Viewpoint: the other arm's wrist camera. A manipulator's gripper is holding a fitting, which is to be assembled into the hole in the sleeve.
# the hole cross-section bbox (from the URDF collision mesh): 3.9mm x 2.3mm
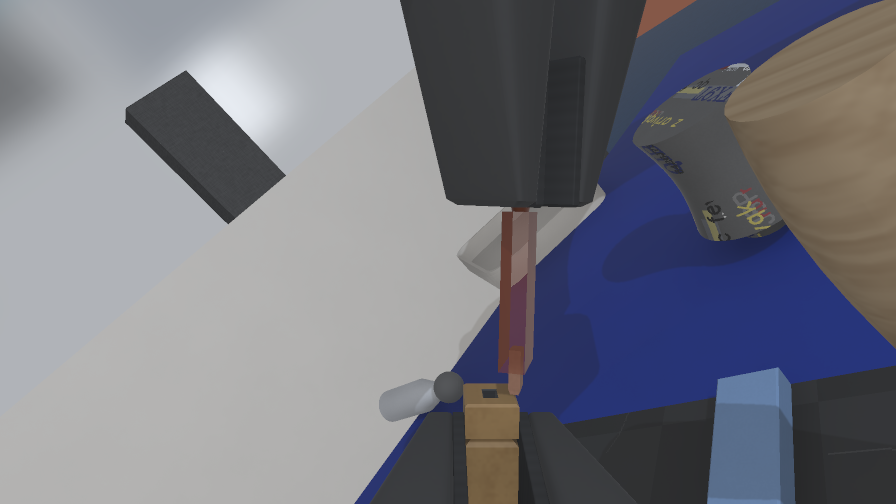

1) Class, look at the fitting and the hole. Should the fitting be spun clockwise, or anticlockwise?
anticlockwise
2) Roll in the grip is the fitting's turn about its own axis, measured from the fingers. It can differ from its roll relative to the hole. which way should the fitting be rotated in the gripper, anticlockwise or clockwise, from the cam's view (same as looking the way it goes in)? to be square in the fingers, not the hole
clockwise
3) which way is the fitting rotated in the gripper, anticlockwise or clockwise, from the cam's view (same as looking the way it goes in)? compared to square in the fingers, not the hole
anticlockwise
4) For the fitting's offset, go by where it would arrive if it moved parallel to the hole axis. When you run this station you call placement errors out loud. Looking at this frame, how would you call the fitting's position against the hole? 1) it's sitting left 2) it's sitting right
2
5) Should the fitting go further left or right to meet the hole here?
left
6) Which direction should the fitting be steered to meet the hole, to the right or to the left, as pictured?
It should be steered to the left.
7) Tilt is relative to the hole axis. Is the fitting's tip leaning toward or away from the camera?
It's leaning toward the camera.
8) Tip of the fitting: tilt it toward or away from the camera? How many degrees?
Away, 2°
